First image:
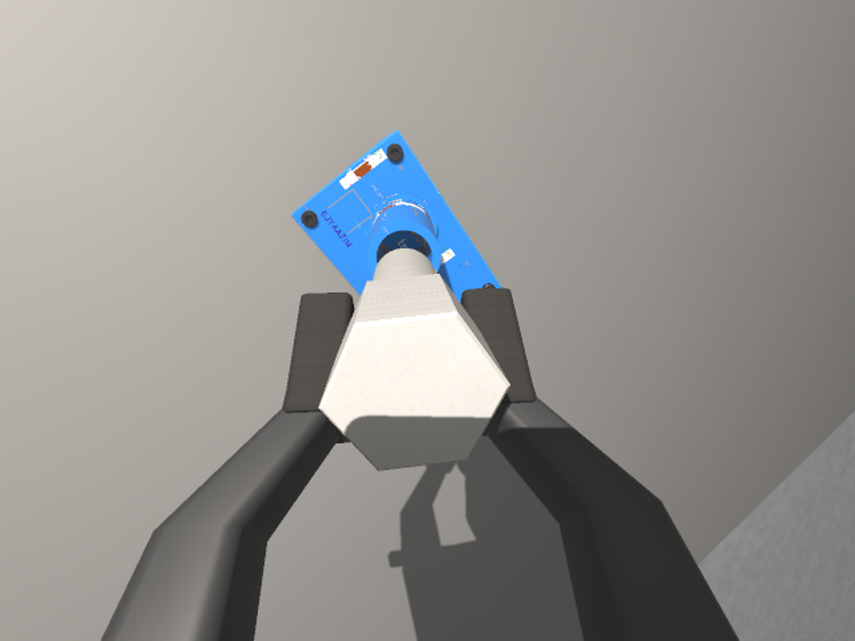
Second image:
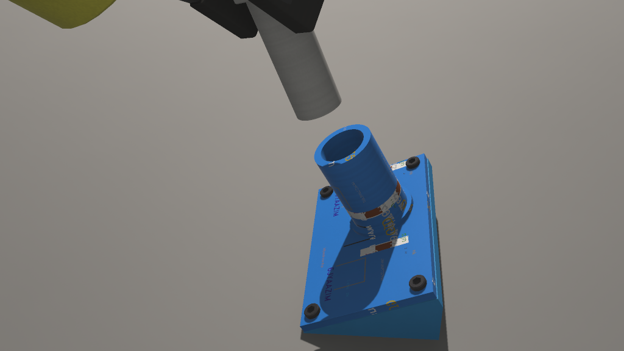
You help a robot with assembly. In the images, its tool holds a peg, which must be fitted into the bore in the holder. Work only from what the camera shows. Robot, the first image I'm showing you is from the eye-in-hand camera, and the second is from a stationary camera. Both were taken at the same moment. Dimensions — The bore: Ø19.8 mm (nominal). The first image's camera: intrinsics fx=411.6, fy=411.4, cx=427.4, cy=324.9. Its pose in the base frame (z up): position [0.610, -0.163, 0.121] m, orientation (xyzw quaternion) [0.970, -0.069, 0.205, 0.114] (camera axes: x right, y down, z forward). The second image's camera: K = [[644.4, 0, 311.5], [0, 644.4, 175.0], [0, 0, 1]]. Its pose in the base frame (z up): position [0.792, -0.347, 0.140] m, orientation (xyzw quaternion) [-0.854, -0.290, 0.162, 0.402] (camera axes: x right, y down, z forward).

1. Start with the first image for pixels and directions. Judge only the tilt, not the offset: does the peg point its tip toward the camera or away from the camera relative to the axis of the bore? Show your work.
Tip at (404, 279)
50 mm back along its center line: (409, 334)
If it were straight, that would be at (409, 369)
The difference has a component of 32.7 px toward the camera
At about 4.27 px/mm, that's 32.7 / 4.27 = 7.7 mm
Its tail end leans asin(7.7 / 50) = 9° that way, so its tip points away from the camera
Answer: away
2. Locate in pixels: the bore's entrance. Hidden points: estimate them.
(404, 257)
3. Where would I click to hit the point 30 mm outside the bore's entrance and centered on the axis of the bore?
(406, 291)
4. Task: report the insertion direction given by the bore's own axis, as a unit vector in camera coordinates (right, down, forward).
[-0.07, -0.47, 0.88]
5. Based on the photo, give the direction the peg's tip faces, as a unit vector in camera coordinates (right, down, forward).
[-0.07, -0.32, 0.94]
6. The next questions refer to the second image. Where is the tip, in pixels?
(319, 107)
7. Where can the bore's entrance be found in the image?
(342, 145)
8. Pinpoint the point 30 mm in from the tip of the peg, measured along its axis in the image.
(290, 39)
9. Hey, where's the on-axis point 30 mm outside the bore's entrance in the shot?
(307, 87)
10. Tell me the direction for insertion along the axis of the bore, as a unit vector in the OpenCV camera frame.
[0.47, 0.72, 0.52]
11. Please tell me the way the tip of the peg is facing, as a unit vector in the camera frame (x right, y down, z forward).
[0.37, 0.81, 0.45]
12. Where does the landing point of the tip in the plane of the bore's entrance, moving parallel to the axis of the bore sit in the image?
(341, 145)
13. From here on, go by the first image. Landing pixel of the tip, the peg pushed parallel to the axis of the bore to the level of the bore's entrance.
(403, 258)
